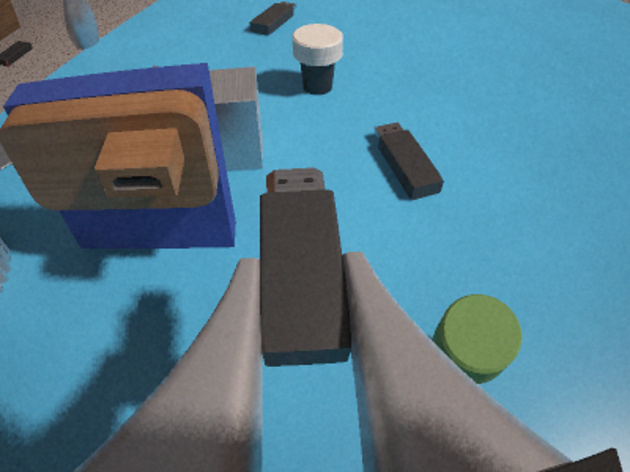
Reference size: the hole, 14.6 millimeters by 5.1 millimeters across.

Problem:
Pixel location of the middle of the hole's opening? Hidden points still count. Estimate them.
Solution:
[135, 182]
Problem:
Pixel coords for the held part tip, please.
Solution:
[294, 174]
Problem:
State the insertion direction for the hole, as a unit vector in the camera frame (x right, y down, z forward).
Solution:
[0.02, -0.70, 0.71]
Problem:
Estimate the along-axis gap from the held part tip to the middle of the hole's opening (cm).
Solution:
0.57 cm
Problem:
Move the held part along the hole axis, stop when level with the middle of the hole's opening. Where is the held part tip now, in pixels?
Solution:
[293, 158]
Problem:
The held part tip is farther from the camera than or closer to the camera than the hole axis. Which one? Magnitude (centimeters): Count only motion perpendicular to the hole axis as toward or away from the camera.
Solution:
closer, 1.70 cm
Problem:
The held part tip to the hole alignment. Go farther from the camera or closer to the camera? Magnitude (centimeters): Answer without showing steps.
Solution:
farther, 1.70 cm
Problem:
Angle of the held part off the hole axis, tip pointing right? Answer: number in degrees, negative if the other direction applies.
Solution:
-1
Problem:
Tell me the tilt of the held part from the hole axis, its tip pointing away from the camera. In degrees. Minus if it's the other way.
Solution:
-2
